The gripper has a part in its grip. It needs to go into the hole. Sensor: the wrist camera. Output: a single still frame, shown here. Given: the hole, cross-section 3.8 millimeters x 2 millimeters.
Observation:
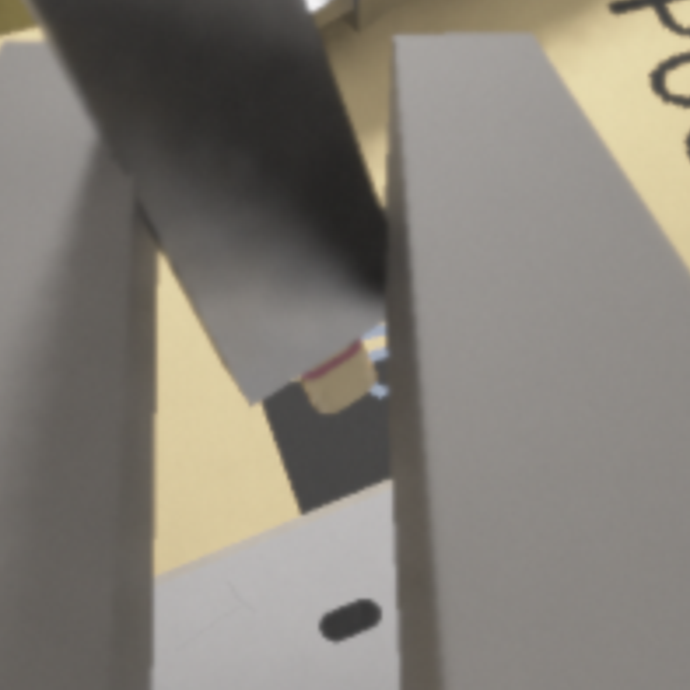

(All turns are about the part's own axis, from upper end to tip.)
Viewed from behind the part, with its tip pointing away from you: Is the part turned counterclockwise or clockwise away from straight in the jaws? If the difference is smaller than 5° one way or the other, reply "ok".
Counterclockwise

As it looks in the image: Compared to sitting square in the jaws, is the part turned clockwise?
No
